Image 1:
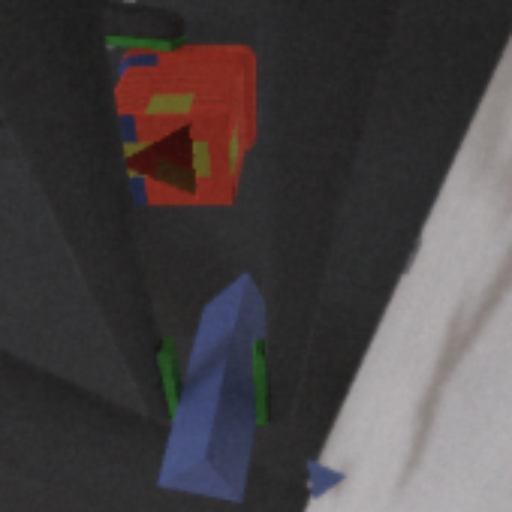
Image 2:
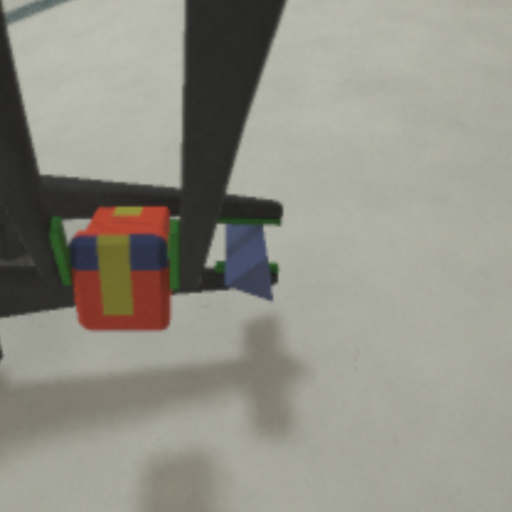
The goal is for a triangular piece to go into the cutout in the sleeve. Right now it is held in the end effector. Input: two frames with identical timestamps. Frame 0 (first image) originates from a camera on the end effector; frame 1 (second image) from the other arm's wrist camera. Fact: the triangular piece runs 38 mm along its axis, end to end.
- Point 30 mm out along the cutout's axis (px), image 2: (148, 206)
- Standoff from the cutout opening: 0.7 mm
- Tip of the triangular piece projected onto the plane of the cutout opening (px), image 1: (242, 297)
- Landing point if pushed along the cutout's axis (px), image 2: (255, 283)
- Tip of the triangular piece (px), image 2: (255, 282)
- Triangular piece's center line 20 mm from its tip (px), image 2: (252, 246)

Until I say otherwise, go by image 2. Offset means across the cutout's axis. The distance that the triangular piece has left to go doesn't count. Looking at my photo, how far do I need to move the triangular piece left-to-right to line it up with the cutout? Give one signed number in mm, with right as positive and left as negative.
-31.0 mm

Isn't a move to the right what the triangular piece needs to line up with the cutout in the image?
No

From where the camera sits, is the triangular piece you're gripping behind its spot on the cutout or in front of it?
Behind
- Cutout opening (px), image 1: (167, 162)

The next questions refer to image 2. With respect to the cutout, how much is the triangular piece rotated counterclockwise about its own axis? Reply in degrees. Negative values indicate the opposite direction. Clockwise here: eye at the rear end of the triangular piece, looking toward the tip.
20

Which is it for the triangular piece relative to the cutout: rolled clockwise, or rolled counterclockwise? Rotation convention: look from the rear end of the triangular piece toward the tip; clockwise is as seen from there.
Counterclockwise
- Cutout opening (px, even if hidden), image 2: (134, 244)

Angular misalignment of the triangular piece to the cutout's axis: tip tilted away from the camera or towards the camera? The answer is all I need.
Away

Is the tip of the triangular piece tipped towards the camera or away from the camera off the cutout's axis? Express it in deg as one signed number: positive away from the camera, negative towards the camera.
4
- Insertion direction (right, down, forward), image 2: [-0.05, 0.58, -0.81]
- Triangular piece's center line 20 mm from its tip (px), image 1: (222, 386)
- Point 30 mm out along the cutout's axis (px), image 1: (126, 298)
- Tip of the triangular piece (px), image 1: (242, 300)

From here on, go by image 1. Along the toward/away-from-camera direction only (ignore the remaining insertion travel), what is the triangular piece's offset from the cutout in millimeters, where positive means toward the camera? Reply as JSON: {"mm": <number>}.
{"mm": -27.0}
